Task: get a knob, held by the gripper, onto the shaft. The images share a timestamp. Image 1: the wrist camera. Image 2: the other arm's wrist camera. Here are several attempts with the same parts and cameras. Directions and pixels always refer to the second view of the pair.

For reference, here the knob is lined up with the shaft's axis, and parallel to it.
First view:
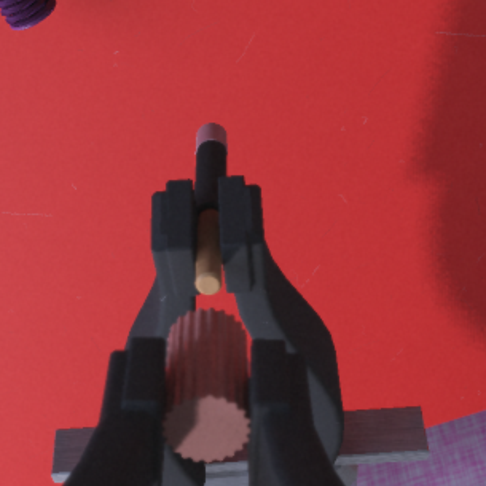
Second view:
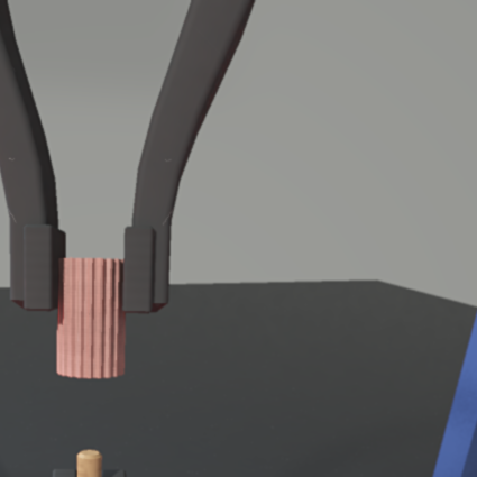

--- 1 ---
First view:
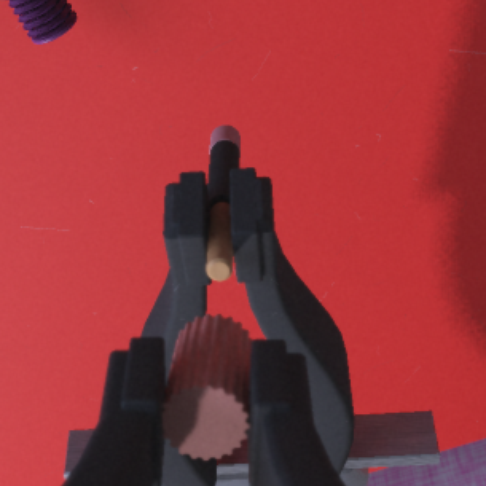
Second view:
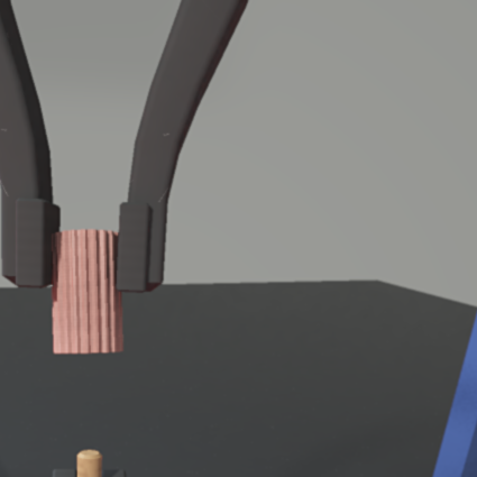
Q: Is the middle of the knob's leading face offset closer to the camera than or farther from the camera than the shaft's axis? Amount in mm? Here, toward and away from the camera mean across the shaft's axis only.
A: closer, 3 mm
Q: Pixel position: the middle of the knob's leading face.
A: (88, 351)
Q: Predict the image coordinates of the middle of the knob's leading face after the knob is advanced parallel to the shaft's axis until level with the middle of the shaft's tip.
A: (87, 456)

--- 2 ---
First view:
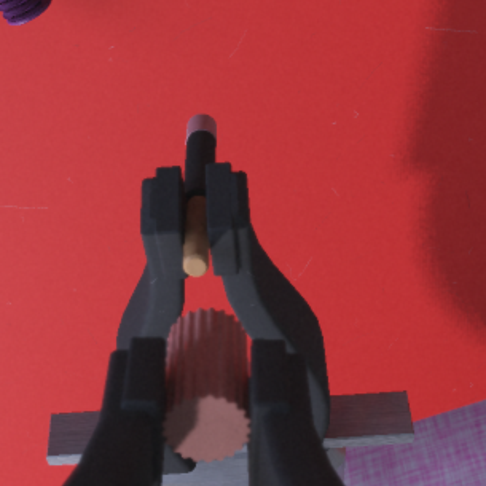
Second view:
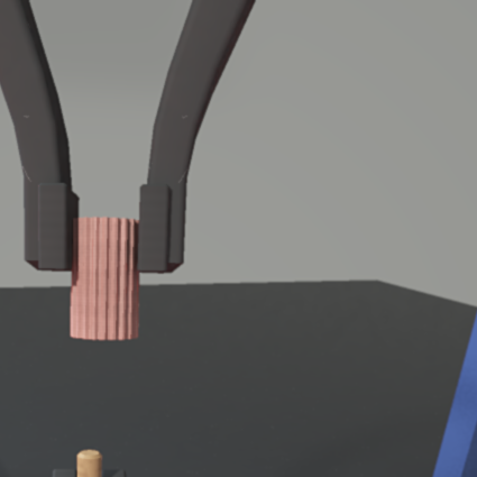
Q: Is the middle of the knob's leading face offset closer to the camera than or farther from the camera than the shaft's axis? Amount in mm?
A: farther, 1 mm
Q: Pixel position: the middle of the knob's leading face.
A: (104, 336)
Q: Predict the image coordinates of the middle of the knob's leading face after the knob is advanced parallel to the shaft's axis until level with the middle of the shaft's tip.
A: (102, 452)
